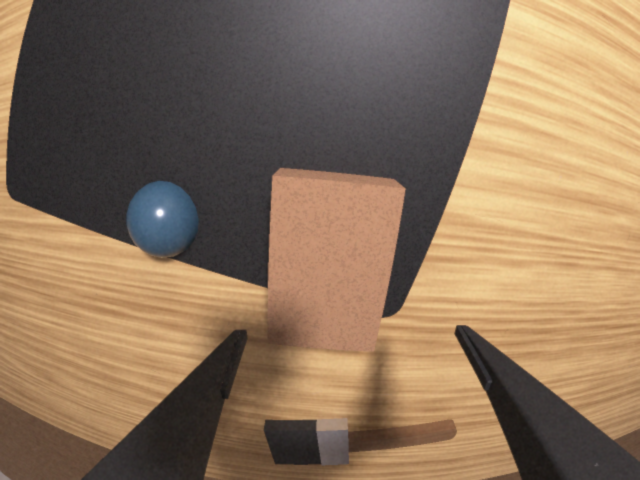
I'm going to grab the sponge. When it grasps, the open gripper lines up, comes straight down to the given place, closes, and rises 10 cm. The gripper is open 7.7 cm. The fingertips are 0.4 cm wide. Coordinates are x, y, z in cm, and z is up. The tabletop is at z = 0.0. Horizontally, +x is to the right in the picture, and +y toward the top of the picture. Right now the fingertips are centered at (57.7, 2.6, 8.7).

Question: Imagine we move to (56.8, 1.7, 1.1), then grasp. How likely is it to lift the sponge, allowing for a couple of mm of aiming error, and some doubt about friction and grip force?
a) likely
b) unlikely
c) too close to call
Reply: a

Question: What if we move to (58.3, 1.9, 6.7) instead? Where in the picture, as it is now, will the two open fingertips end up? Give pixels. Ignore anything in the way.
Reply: (273, 319) and (449, 314)

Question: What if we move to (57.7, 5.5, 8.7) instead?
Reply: (238, 260) and (469, 258)

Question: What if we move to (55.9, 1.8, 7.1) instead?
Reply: (216, 322) and (397, 323)

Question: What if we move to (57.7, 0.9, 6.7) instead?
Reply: (261, 335) and (432, 332)

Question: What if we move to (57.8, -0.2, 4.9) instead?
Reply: (270, 331) and (420, 329)

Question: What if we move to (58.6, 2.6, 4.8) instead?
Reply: (283, 283) and (443, 280)

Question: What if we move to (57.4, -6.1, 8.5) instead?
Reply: (264, 454) and (408, 451)
